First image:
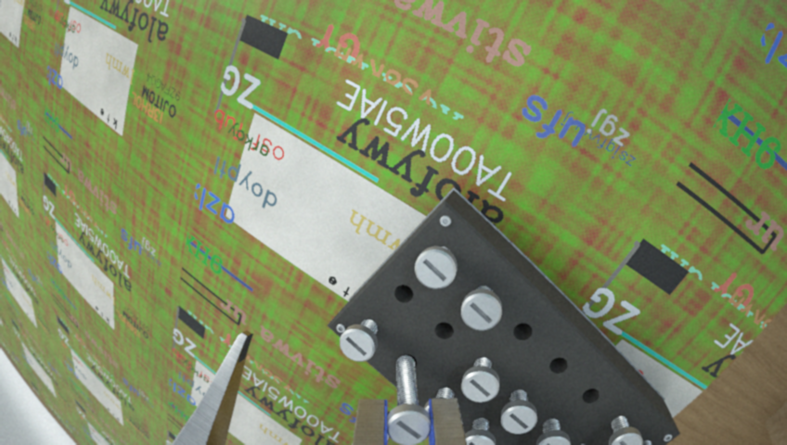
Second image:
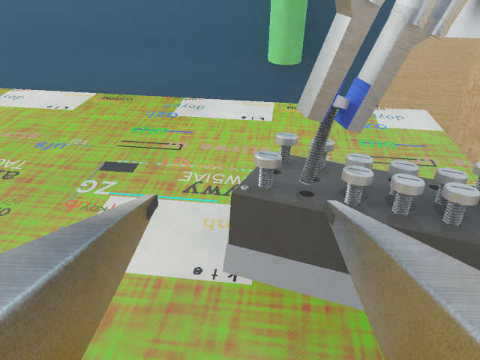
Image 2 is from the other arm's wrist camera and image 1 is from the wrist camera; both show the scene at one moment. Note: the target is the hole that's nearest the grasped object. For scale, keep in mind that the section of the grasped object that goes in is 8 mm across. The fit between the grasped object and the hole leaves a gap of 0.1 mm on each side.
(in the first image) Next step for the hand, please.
Swing the grasped object's tail end 13° left and 6° away from the camera, pivoting on its tip. Shift the grasped object 1.0 mm right and 2.6 mm away from the camera. Then push it straight in.
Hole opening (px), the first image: [408, 362]
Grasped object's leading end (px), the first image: [405, 362]
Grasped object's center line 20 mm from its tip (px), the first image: [406, 386]
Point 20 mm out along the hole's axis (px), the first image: [397, 386]
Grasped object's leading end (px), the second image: [305, 183]
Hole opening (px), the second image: [307, 193]
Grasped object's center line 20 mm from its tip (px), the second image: [317, 147]
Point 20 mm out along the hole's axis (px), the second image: [312, 158]
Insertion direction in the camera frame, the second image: [-0.07, 0.92, 0.38]
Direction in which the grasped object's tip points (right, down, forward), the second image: [-0.28, 0.93, 0.25]
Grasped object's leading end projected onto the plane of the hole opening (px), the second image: [304, 191]
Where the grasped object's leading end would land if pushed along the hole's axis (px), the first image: [408, 357]

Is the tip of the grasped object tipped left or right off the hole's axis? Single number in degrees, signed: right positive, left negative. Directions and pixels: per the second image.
-10

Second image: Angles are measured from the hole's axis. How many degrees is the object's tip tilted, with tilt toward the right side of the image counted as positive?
-10°
